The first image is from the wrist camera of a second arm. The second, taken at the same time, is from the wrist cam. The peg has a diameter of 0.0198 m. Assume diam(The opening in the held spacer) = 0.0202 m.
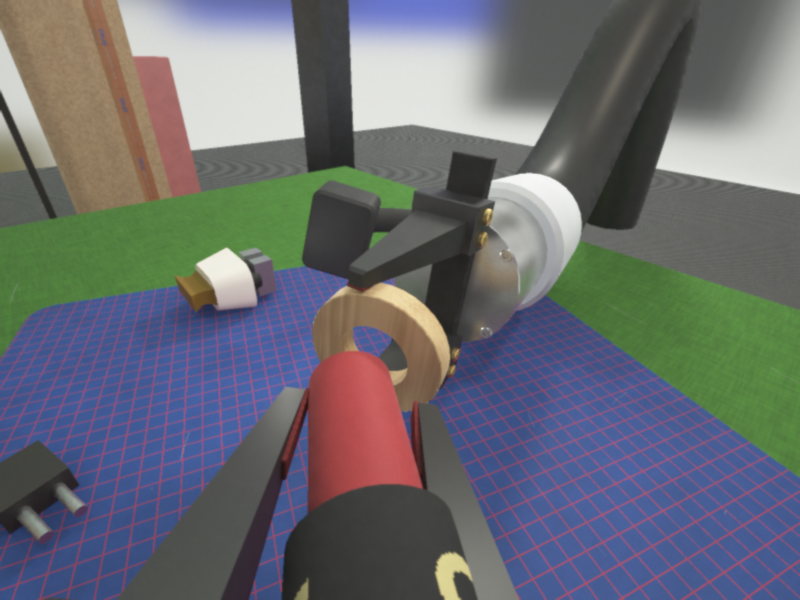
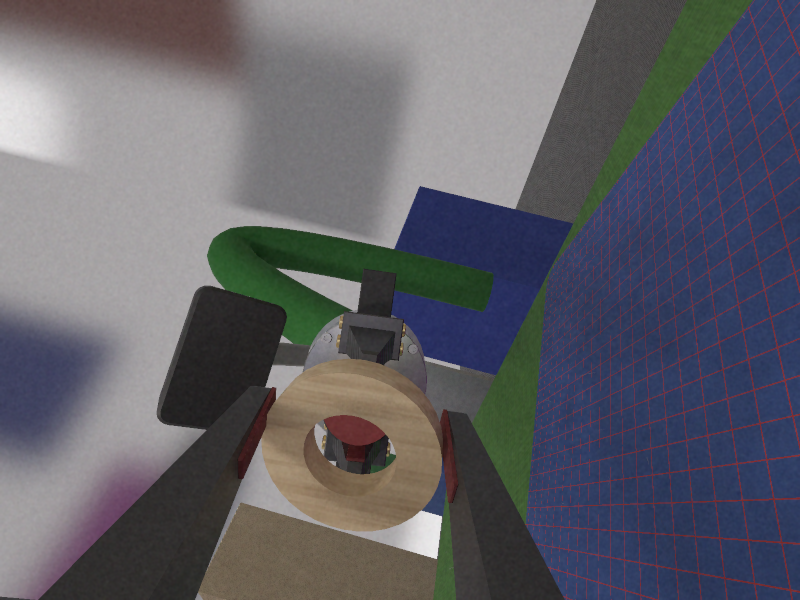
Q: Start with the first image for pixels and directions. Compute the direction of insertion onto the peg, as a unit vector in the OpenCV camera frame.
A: [0.20, 0.45, -0.87]
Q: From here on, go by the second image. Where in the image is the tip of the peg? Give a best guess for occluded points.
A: (360, 405)
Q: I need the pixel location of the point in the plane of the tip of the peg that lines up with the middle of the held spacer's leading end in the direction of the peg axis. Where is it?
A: (357, 434)
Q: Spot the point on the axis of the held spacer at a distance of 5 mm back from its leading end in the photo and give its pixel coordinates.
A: (351, 450)
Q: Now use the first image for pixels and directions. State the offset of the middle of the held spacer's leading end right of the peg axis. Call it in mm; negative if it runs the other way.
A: 6.9
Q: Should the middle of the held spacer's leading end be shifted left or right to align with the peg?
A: Left
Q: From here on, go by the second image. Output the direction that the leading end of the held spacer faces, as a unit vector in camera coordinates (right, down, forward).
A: [0.13, -0.27, 0.95]
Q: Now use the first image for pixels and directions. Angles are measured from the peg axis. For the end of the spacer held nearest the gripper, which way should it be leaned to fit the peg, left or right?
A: left
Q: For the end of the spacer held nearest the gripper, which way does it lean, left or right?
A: right
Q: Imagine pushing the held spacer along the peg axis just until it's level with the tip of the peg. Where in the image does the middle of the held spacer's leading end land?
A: (379, 385)
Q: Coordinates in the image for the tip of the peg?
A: (350, 385)
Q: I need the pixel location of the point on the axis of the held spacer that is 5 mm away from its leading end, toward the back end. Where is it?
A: (380, 346)
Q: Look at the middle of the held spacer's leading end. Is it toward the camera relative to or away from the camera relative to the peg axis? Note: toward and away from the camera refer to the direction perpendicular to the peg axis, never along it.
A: Away
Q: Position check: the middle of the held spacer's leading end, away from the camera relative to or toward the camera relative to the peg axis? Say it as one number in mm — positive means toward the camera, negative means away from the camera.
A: -2.1
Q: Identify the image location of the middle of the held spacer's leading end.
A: (373, 357)
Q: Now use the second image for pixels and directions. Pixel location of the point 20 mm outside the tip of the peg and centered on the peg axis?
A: (360, 403)
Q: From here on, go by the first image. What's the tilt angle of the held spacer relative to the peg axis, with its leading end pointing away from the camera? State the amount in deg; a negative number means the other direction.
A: 1
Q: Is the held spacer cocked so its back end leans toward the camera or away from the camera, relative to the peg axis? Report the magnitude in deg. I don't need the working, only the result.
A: 1° toward
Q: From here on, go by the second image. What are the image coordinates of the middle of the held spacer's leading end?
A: (357, 437)
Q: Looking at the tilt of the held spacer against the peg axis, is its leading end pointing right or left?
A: Right
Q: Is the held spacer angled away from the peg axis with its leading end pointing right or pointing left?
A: Right
